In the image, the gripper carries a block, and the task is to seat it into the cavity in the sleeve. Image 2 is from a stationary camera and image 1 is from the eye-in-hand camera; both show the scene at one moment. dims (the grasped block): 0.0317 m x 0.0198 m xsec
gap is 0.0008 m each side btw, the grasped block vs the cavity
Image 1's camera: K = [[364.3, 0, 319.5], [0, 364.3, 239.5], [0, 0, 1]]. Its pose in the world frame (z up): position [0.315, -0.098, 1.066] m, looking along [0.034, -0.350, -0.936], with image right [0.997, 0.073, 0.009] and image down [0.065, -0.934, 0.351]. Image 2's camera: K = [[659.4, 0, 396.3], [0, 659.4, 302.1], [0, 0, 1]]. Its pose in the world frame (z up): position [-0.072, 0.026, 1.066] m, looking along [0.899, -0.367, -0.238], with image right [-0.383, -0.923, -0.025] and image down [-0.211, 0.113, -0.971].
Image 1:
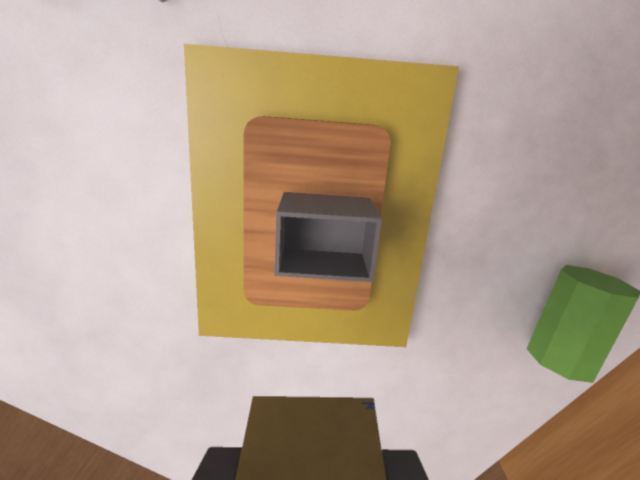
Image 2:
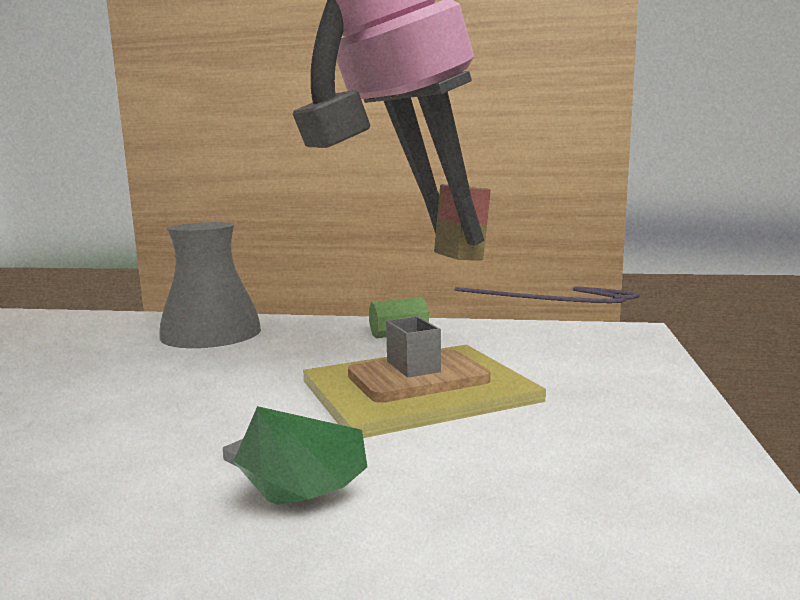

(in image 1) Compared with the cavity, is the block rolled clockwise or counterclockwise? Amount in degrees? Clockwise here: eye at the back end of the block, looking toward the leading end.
counterclockwise, 3°
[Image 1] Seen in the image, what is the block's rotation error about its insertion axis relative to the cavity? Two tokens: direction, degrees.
anticlockwise 3
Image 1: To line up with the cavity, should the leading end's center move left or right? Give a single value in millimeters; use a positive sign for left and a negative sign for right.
-5.2
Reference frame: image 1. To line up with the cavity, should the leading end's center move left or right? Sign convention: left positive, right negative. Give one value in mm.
-5.2
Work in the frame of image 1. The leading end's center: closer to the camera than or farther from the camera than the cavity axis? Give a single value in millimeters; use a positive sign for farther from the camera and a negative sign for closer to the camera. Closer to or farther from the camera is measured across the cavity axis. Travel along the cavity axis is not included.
33.2
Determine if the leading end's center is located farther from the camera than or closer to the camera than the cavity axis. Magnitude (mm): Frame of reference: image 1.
farther, 33.2 mm
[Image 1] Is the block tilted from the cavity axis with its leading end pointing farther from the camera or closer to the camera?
closer
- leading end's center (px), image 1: (313, 419)
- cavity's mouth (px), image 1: (326, 248)
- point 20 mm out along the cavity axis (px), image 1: (328, 272)
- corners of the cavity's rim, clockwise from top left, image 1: (280, 216), (376, 222), (369, 278), (278, 272)
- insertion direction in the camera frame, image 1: [-0.01, -0.35, 0.94]
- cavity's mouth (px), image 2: (412, 324)
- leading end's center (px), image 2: (458, 256)
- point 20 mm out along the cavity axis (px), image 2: (411, 295)
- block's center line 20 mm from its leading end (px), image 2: (460, 227)
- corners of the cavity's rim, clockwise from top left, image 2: (388, 320), (416, 317), (437, 328), (407, 332)
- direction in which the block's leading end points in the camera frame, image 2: [-0.08, 0.98, 0.20]
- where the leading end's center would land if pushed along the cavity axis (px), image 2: (458, 319)
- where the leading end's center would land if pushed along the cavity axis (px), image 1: (314, 327)
